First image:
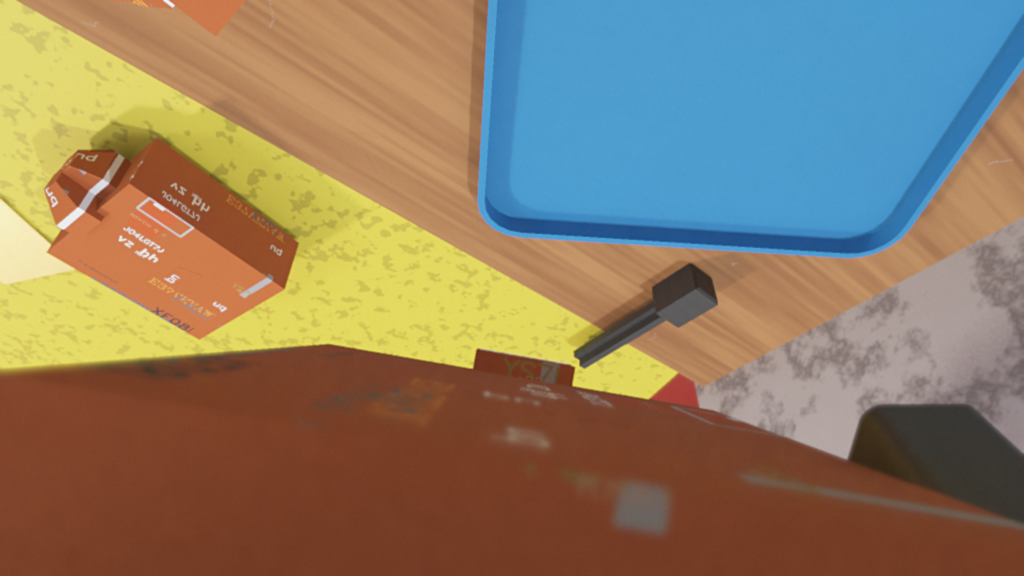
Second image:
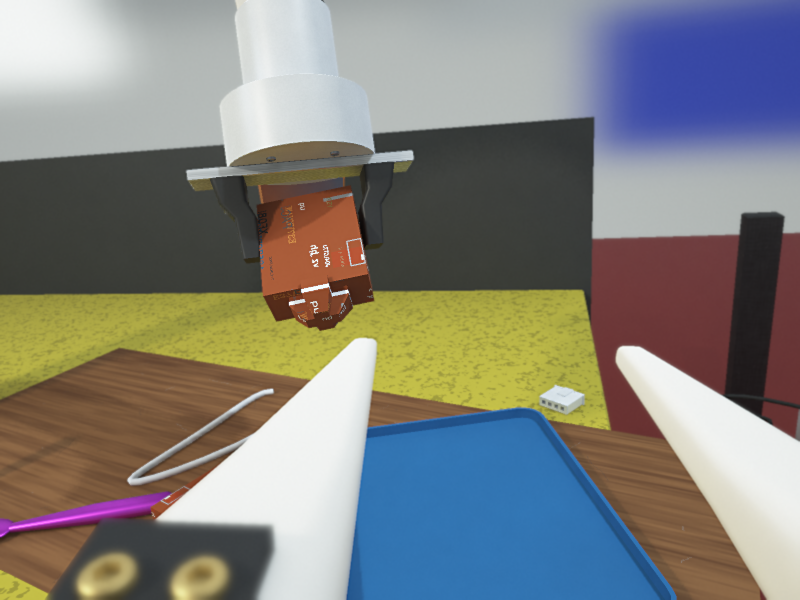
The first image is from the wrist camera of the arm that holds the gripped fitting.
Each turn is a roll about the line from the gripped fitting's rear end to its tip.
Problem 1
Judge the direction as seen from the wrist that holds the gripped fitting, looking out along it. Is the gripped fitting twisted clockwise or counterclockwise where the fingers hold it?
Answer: Clockwise
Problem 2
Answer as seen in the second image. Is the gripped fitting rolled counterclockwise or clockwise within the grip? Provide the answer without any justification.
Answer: Counterclockwise
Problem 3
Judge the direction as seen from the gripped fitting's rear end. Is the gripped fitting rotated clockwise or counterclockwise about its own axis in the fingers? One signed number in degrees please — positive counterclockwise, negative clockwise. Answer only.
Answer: -10
